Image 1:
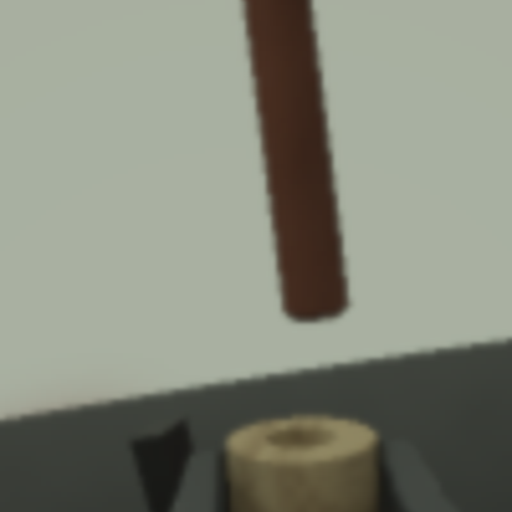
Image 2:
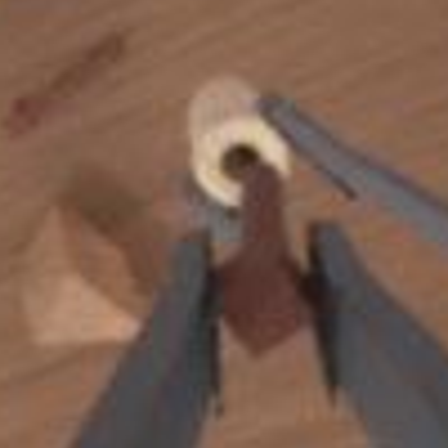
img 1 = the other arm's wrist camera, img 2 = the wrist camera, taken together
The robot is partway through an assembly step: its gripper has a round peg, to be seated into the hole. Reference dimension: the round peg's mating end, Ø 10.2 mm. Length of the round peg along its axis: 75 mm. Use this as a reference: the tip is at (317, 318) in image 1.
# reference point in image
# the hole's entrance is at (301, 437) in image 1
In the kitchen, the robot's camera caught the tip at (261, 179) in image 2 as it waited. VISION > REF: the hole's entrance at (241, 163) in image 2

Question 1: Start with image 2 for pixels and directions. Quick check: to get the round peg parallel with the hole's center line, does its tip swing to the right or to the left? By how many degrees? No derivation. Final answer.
5° left

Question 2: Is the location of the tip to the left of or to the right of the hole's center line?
right

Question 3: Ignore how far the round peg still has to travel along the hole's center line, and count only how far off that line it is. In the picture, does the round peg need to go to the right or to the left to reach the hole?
It needs to go to the left.

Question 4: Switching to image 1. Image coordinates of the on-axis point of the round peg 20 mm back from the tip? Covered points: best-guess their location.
(301, 186)

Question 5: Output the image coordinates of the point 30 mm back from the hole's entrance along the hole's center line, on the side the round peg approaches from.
(292, 245)

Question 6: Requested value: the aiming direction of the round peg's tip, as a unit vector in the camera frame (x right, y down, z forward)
[0.13, 0.95, 0.29]

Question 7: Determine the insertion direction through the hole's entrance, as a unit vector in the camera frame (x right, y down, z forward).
[0.05, 0.94, 0.34]

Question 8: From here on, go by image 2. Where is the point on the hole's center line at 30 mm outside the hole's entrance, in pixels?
(252, 198)

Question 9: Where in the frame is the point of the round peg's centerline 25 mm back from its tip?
(262, 213)

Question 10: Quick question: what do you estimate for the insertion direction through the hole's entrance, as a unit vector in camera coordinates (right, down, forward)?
[-0.06, -0.40, 0.91]

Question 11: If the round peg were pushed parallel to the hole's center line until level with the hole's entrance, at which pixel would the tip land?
(254, 158)

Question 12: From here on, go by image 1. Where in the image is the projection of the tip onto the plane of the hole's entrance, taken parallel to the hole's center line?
(322, 438)

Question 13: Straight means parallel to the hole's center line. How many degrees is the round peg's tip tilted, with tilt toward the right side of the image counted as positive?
4°

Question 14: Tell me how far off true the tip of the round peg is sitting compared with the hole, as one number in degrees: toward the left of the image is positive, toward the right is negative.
-4°
